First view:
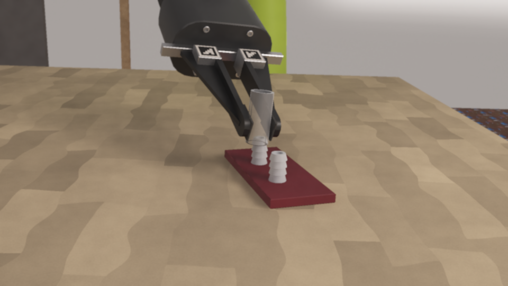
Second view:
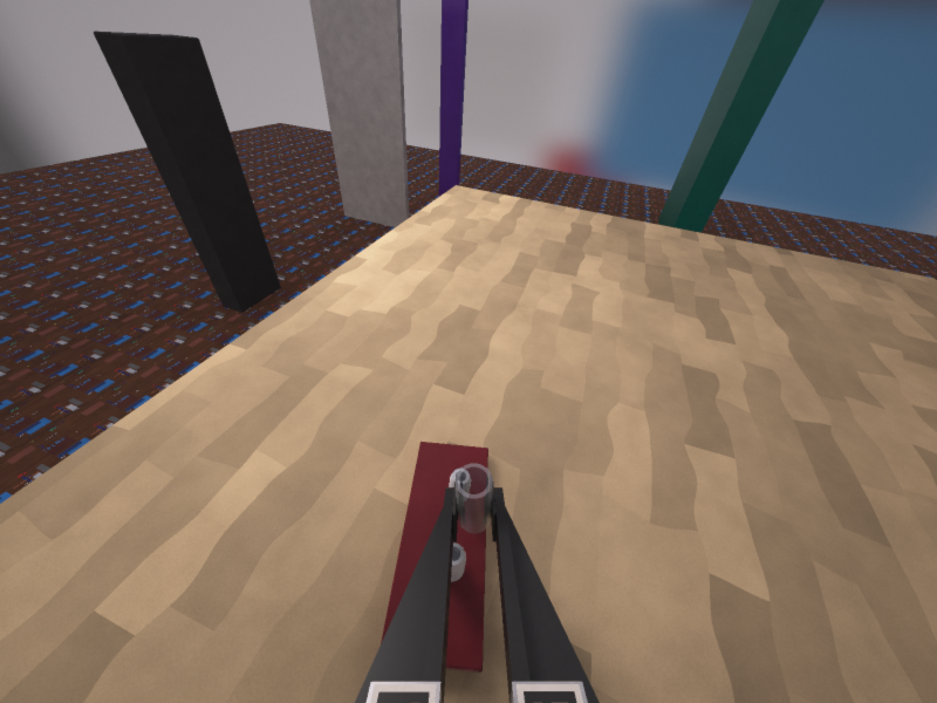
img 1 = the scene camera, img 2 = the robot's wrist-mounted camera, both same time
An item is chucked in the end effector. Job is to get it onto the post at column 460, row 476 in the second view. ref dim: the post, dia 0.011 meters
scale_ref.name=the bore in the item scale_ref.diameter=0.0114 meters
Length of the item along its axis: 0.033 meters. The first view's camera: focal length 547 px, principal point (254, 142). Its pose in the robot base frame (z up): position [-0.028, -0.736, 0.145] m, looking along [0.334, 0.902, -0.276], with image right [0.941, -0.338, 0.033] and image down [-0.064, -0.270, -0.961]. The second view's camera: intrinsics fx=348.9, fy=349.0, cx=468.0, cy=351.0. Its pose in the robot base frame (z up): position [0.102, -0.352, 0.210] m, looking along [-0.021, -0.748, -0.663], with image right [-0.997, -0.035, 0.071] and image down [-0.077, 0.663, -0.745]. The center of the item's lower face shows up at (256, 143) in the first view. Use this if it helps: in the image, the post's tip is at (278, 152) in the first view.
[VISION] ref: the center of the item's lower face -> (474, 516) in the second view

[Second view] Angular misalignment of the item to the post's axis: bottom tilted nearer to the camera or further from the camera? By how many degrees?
1° further
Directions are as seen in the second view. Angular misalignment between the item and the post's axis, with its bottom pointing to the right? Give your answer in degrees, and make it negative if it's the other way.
5
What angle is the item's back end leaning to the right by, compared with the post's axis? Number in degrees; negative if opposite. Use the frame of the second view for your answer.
-5
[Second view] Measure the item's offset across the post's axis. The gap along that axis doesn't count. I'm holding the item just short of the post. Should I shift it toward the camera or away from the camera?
I should shift it away from the camera.
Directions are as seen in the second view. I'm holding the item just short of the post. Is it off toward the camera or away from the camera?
It's off toward the camera.
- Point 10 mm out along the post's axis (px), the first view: (279, 137)
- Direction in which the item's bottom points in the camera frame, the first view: [-0.11, 0.96, 0.24]
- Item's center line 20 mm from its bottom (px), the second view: (474, 496)
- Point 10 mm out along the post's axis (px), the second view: (462, 465)
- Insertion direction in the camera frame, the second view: [-0.07, 0.74, 0.66]
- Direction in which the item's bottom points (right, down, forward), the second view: [0.02, 0.74, 0.67]
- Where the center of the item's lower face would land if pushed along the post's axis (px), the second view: (474, 517)
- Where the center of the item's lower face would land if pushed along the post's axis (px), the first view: (256, 144)
